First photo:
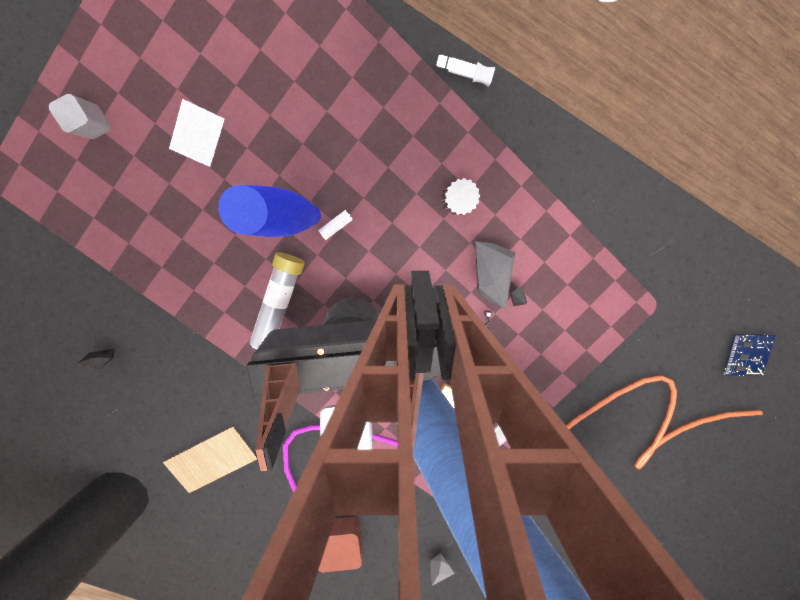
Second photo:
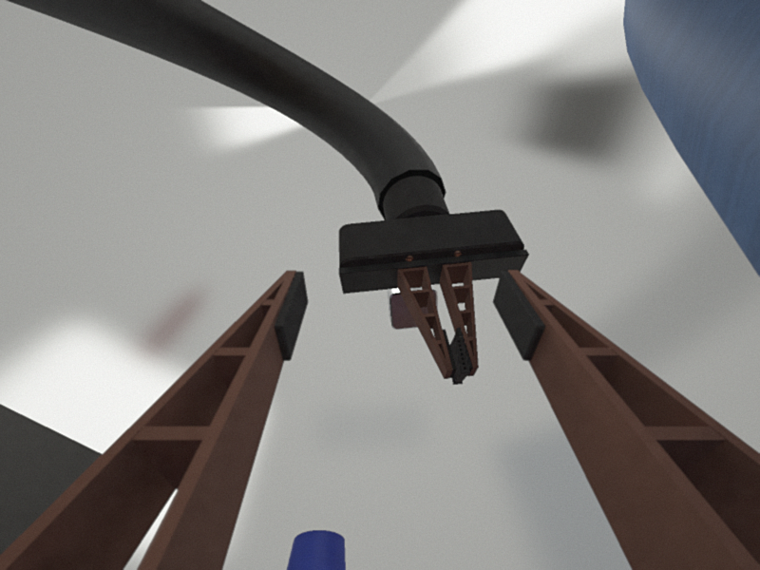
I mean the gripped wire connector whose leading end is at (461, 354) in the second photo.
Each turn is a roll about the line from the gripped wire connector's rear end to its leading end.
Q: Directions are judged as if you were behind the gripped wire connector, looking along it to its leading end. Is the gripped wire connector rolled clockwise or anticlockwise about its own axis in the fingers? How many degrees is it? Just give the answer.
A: 2 deg anticlockwise
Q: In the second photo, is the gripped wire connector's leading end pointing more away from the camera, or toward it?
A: Toward
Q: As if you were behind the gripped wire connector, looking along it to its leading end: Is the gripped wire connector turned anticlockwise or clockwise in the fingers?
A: Anticlockwise
